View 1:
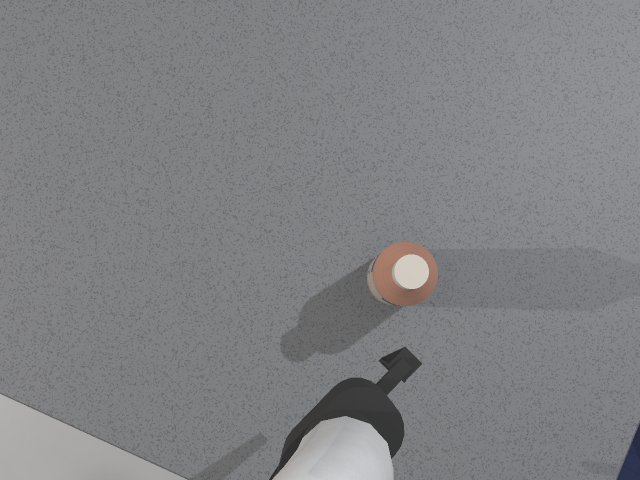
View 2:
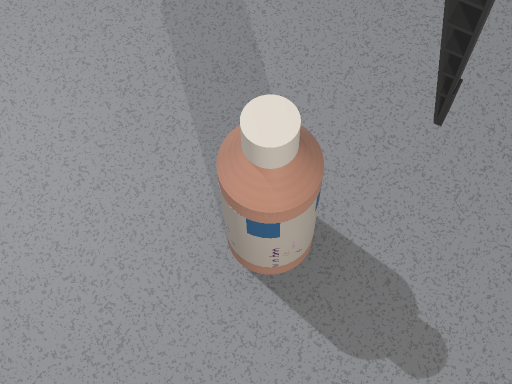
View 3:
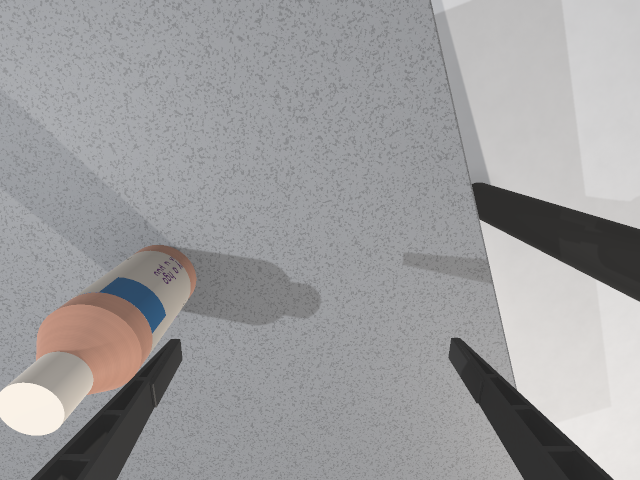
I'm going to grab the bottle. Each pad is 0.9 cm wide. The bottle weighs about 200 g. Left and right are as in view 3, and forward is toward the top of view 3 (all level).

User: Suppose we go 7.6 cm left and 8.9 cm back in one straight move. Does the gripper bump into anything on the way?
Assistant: No
